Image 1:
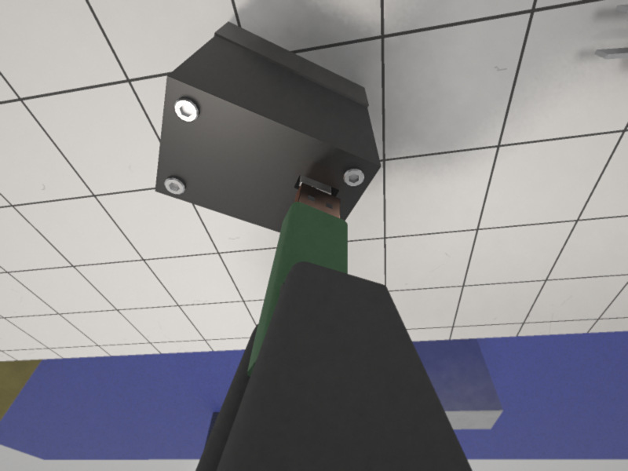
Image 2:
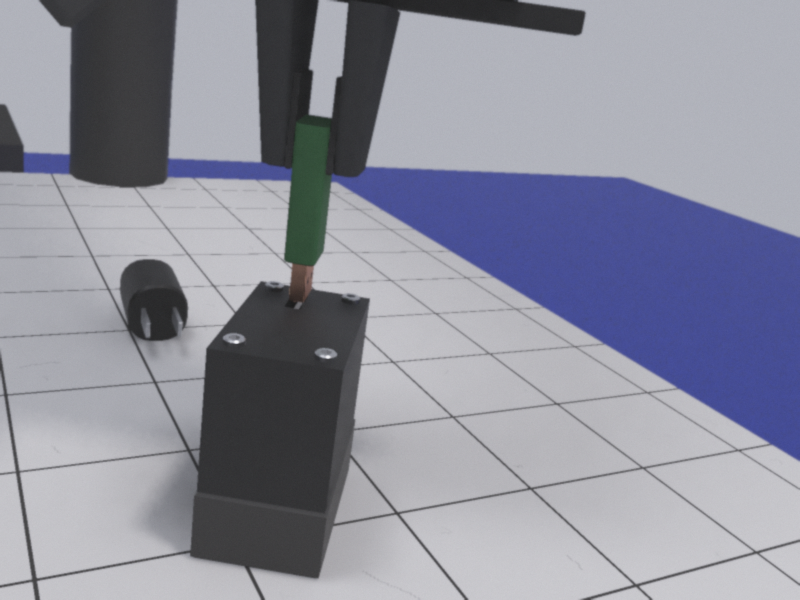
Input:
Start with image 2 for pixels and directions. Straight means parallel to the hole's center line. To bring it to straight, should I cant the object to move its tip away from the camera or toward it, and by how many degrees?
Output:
Tip toward the camera, 3°
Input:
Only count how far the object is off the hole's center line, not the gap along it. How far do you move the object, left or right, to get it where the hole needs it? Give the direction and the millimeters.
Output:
1.0 mm left
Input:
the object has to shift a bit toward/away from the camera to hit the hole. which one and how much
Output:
toward, 0.8 mm
